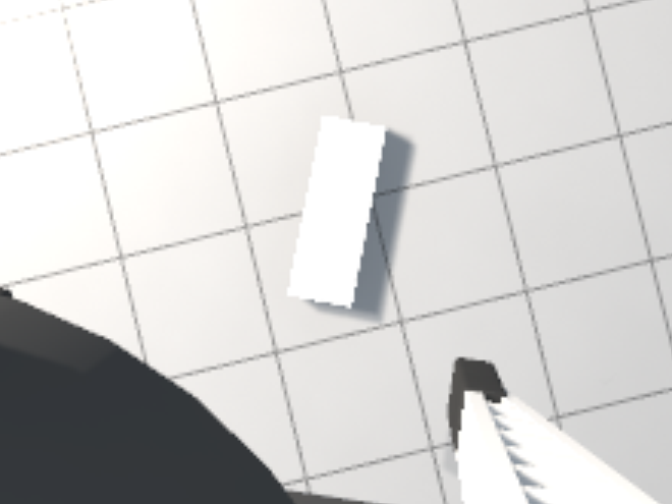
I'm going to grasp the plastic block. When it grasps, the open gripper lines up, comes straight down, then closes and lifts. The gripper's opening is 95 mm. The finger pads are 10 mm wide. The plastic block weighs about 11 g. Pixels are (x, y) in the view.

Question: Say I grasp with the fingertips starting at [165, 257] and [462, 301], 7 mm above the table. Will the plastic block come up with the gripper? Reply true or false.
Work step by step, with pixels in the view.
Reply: Way in: clear.
The fingers overlap it by 4 mm from their tips.
Width at the pads: 20 mm
Once gripped, the pads press on it head-on.
Weight: about 11 g
Center of mass: [337, 210], 23 mm horizontally from the middle of where it's gripped
The pads can hold that.
Answer: true
